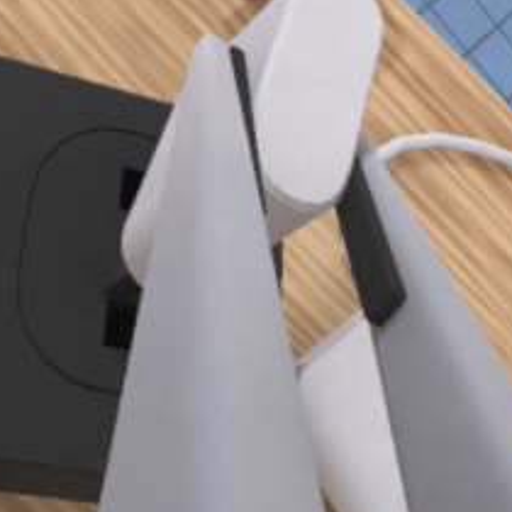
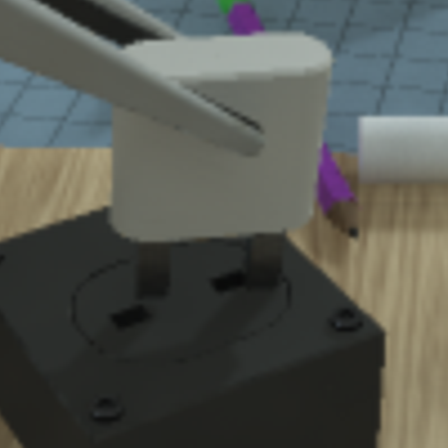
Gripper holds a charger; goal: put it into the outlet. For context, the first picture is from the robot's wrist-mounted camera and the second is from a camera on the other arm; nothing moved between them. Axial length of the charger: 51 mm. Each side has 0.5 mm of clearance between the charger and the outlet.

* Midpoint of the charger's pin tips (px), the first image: (142, 224)
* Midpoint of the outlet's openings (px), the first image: (128, 255)
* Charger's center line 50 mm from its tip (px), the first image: (321, 77)
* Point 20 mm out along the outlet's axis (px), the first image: (181, 216)
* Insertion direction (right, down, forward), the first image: [-0.43, 0.42, 0.80]
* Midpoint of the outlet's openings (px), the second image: (180, 299)
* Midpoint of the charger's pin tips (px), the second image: (206, 288)
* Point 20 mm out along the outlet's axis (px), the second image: (176, 213)
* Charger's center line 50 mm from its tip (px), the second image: (224, 57)
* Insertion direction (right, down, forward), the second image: [0.06, 0.74, 0.68]
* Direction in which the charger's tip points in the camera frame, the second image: [-0.03, 0.73, 0.68]
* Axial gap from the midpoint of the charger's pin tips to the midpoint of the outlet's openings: 1.3 mm
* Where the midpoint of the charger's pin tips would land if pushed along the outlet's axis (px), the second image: (206, 294)
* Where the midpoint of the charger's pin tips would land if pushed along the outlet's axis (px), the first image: (138, 226)

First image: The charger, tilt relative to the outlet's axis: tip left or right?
Left

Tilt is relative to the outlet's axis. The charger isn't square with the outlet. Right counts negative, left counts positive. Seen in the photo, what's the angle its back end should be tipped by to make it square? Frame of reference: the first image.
3°

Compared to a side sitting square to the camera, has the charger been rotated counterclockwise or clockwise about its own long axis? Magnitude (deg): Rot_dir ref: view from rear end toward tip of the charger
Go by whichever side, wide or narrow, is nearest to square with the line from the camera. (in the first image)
Counterclockwise, 25°

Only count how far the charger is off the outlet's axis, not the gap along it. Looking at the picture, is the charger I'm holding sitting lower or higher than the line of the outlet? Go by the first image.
higher

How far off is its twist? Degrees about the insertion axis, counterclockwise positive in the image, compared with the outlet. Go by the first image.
-17

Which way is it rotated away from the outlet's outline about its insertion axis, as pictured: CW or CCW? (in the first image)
CW

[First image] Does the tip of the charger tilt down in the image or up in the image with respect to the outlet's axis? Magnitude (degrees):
Down, 4°
